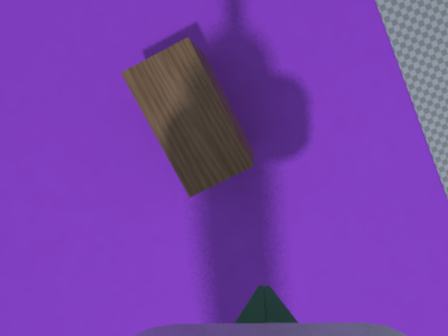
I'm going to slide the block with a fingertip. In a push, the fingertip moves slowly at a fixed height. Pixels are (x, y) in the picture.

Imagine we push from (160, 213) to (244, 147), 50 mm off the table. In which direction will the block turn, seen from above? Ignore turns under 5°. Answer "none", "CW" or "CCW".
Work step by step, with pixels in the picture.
In the picture, it goes mostly right.
The center of mass is at (197, 118).
The push's line passes below the center of mass.
Pushing right, below the center of mass, turns it counterclockwise.
Answer: CCW
